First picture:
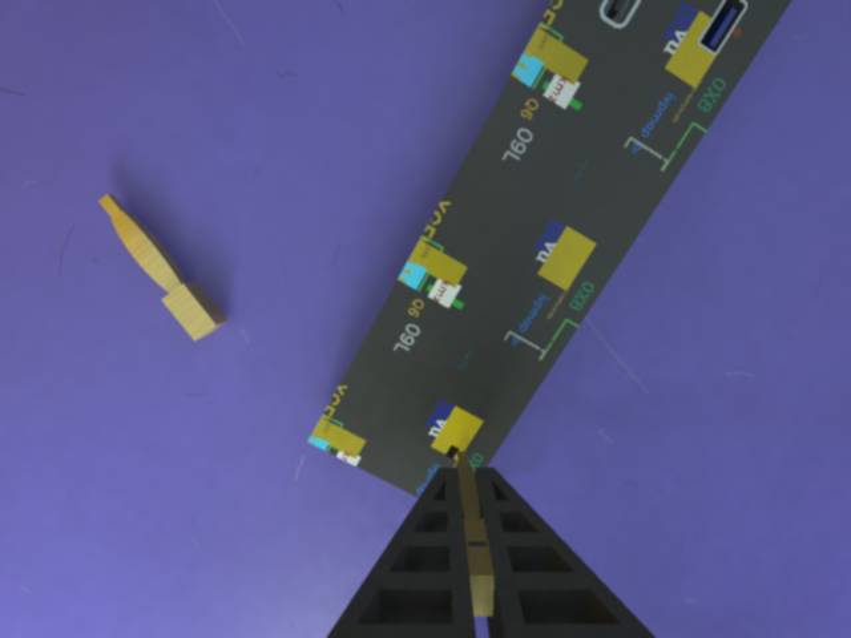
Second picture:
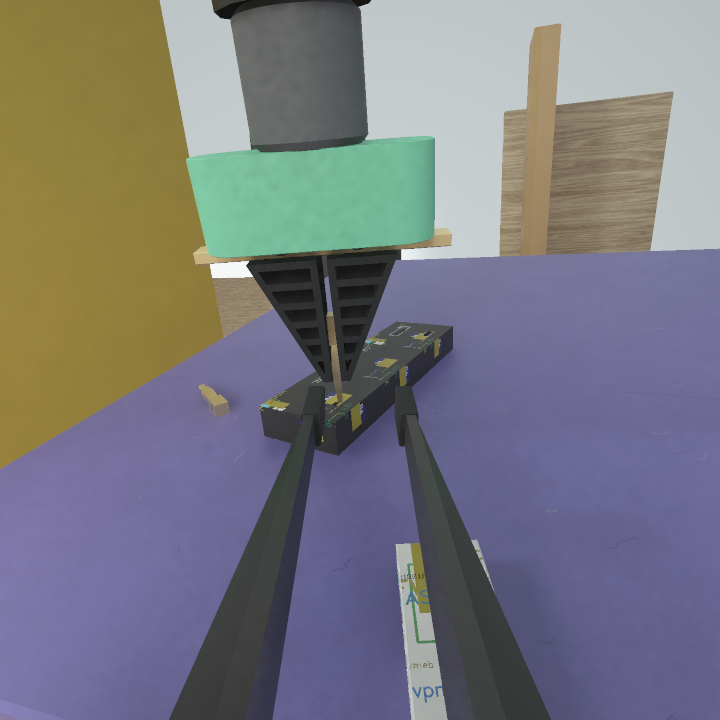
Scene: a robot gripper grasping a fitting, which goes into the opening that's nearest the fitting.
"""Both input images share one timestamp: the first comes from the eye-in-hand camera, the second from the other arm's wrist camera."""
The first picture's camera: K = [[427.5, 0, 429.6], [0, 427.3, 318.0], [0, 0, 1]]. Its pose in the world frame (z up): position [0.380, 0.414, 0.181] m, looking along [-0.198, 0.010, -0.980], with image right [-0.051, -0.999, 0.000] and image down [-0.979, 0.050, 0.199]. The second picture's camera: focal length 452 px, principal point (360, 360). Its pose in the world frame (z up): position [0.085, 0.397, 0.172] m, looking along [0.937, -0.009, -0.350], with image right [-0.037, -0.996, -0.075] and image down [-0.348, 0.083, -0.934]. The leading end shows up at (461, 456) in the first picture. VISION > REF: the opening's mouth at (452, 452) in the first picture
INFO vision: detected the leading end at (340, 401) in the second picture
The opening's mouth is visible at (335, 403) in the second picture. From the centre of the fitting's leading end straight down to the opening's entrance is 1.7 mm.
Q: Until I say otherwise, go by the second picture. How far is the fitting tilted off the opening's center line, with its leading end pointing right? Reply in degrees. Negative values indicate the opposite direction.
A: 0
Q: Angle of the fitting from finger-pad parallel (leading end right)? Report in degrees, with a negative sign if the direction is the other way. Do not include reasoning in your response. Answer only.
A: 0
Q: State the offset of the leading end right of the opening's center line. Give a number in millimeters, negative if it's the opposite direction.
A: 2.7
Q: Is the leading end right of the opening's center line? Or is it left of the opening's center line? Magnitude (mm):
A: right, 2.7 mm
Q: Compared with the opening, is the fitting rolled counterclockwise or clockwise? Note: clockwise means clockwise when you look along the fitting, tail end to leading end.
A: counterclockwise
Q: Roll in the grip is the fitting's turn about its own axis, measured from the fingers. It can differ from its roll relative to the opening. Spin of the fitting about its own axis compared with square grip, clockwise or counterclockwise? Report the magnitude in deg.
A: Unclear from this view: probably between 16° clockwise and 12° counterclockwise. A closer look or another angle would help.
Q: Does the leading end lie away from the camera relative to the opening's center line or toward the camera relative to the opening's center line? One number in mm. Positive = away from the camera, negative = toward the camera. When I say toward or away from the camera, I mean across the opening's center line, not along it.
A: -0.9
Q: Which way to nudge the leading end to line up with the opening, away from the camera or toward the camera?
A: away
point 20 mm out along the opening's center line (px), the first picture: (456, 491)
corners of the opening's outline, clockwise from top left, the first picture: (451, 444), (459, 448), (453, 459), (444, 455)
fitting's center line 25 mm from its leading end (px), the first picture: (469, 509)
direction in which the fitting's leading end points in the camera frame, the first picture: [0.00, -0.20, 0.98]
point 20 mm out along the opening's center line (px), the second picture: (332, 370)
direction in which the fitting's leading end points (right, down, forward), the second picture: [0.08, 0.93, 0.35]
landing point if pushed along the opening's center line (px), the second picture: (340, 404)
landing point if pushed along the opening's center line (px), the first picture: (461, 454)
